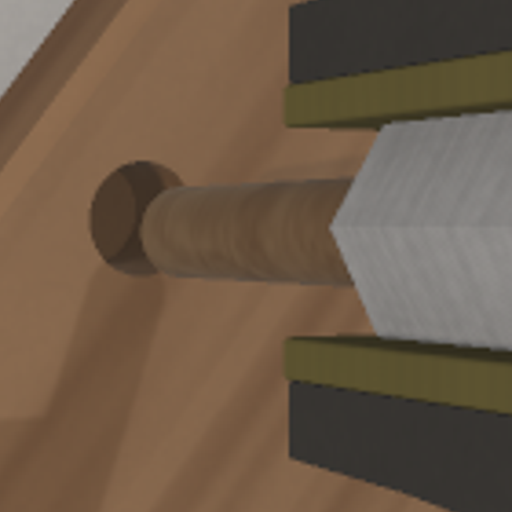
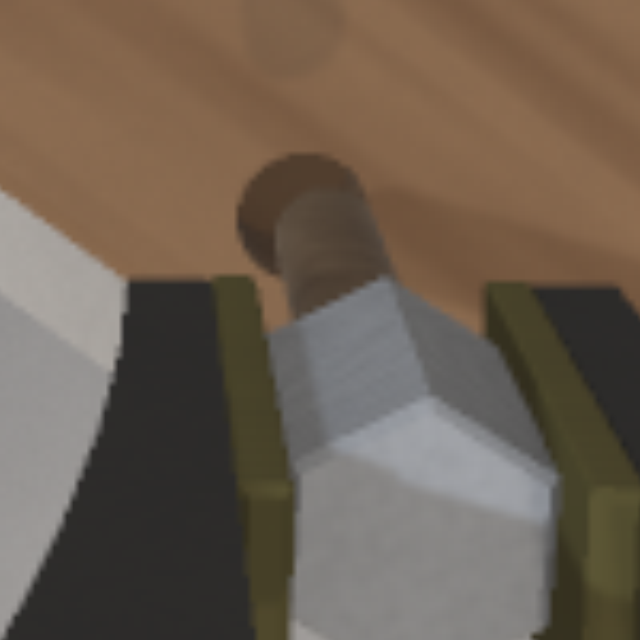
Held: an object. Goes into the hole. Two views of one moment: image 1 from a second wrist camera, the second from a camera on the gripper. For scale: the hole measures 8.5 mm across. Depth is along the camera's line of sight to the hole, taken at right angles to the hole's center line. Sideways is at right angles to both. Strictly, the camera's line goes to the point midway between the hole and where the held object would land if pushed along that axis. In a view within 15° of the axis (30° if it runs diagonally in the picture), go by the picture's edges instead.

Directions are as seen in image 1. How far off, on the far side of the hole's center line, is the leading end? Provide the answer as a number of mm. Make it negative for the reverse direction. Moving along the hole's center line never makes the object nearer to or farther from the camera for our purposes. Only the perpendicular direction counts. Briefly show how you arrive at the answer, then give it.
Image 1: leading end at [181, 232], hole at [142, 218]
Image 2: leading end at [326, 238], hole at [303, 217]
Let g be the gap along the axis, d the offset away from image 1's camera, and s the offset downward in image 1
s ≈ 0.6 mm
In image 1 it looks 2.8 mm out along the axis: 0.43 g + 0.9 d - 0.01 s = 2.8
In image 2 it looks 1.7 mm out along the axis: 0.31 g - 0.8 d + 0.52 s = 1.7
Solving: g = 5.6 mm, d = 0.4 mm
Final answer: 0.4
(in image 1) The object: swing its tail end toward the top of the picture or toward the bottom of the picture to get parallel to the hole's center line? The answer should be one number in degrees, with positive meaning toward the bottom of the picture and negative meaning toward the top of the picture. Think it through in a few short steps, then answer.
Leading end at [181, 232]
30 mm back along its center line: [441, 232]
If it were straight, that would be at [433, 267]
The difference has a component of 36.2 px toward the top of the picture
At about 18.88 px/mm, that's 36.2 / 18.88 = 1.9 mm
Its tail end leans asin(1.9 / 30) = 4° that way, so its leading end points toward the bottom of the picture
Final answer: 4
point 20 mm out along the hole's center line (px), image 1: [279, 236]
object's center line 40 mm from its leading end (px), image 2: [403, 492]
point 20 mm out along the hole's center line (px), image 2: [353, 322]
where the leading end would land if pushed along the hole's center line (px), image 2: [313, 212]
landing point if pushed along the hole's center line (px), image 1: [147, 227]
